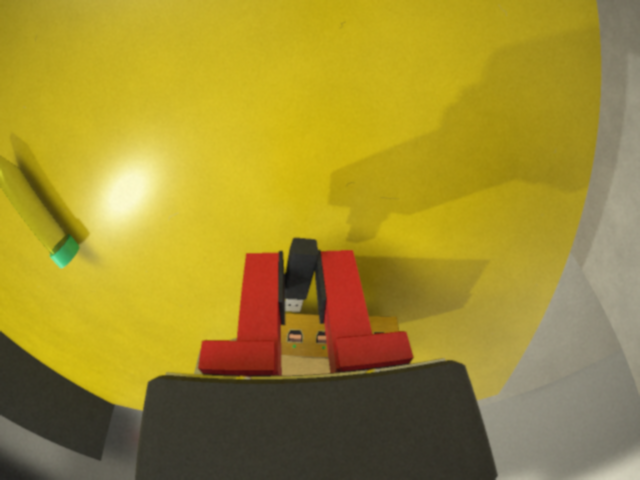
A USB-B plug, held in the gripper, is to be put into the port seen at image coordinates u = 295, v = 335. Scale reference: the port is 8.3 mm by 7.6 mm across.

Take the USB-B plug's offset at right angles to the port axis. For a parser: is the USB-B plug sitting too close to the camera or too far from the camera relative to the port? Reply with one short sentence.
It is too far from the camera.
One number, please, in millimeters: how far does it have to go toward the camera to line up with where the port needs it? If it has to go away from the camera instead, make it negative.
+6 mm
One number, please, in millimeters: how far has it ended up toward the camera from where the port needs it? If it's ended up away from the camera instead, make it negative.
-6 mm
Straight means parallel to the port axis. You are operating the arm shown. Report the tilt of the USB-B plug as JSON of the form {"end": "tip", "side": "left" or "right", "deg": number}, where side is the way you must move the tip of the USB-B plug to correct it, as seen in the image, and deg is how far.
{"end": "tip", "side": "right", "deg": 9}
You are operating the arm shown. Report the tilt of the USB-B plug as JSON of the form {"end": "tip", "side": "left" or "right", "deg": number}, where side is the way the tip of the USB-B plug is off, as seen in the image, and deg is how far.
{"end": "tip", "side": "left", "deg": 9}
